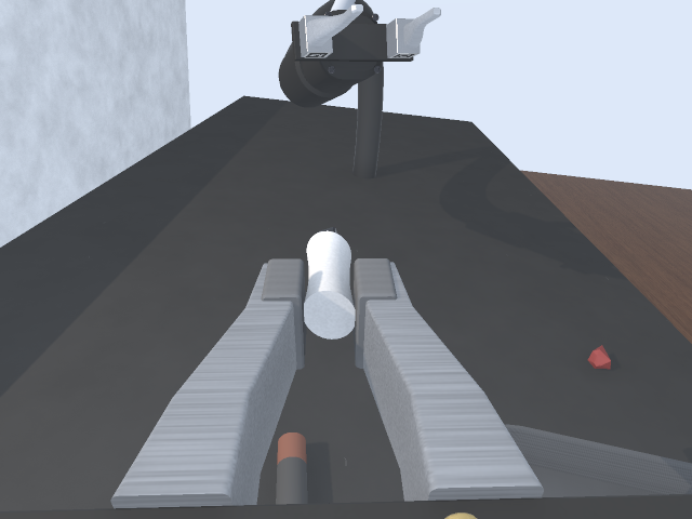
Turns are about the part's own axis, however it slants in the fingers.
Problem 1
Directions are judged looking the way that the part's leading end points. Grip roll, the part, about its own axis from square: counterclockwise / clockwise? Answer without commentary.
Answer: Counterclockwise
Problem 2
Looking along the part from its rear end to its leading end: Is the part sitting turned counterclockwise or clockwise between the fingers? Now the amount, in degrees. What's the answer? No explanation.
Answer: 19° counterclockwise
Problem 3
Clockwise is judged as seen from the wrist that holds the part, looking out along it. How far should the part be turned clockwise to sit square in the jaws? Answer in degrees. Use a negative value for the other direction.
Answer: +19
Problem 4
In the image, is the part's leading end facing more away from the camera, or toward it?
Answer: Away
